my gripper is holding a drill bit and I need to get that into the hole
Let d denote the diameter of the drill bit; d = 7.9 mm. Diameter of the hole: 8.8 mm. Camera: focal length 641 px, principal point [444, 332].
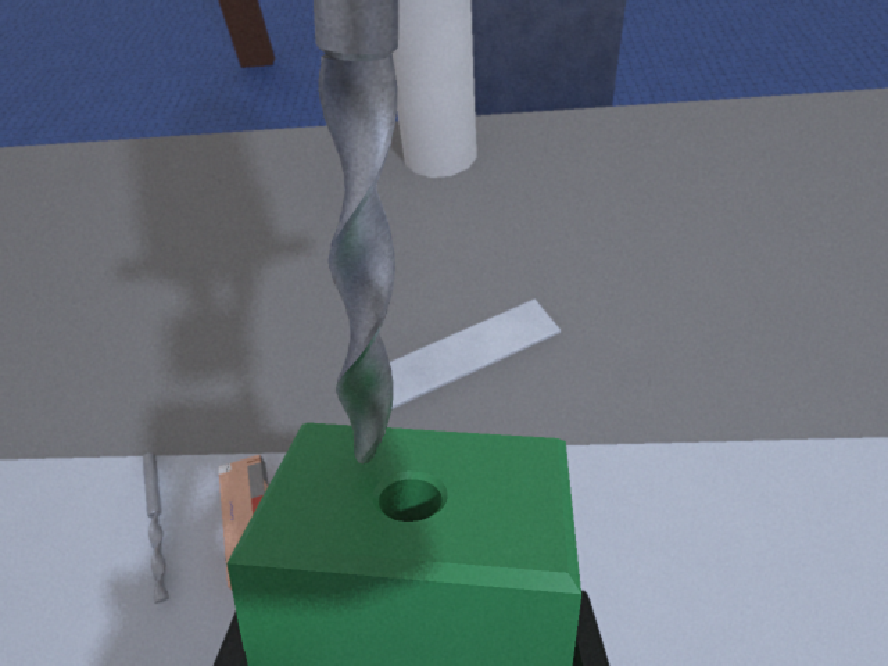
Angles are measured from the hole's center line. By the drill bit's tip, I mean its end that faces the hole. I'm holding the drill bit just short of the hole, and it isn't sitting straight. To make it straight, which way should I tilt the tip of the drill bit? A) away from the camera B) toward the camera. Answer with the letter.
B
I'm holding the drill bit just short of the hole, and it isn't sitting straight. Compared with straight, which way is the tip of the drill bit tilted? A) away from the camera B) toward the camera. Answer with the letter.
A
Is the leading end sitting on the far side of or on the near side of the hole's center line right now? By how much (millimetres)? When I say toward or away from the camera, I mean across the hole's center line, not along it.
Far side, 7.9 mm
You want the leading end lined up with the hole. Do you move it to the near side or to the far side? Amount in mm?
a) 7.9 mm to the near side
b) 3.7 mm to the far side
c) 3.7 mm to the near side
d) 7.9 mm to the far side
a
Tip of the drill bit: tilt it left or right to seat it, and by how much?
Right by 2.1°
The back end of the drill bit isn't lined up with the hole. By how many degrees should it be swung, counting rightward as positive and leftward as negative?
-2.1°
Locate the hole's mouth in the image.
[410, 495]
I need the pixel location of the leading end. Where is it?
[366, 443]
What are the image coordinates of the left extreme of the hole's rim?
[378, 497]
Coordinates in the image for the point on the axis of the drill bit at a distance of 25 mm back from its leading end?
[362, 300]
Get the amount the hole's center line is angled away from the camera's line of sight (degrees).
49.7°
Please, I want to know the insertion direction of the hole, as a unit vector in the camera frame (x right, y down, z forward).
[0.00, 0.90, 0.44]
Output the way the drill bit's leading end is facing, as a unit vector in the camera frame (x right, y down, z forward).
[-0.06, 0.81, 0.59]
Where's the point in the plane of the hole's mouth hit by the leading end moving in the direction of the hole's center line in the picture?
[367, 462]
